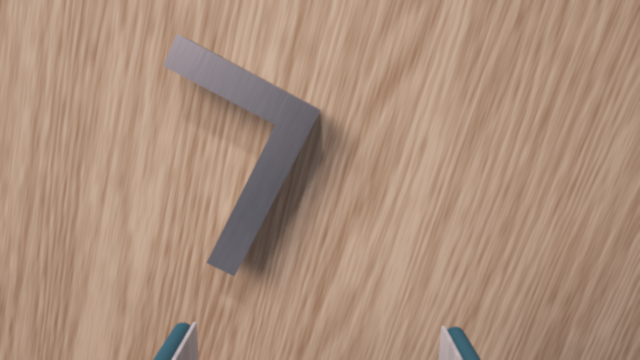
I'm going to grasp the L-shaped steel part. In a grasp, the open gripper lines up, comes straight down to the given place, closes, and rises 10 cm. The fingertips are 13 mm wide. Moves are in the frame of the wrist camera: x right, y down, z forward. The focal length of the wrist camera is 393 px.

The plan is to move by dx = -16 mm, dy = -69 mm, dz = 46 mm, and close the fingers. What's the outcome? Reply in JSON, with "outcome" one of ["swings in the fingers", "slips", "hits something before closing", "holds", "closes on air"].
{"outcome": "holds"}
